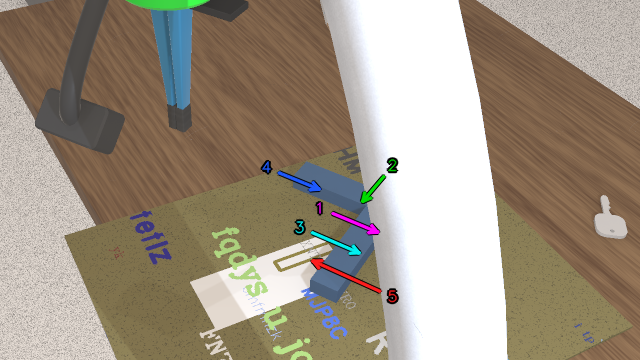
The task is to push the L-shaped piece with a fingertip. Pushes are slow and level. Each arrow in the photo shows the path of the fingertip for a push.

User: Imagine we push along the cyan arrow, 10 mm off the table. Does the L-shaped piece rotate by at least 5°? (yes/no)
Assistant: yes
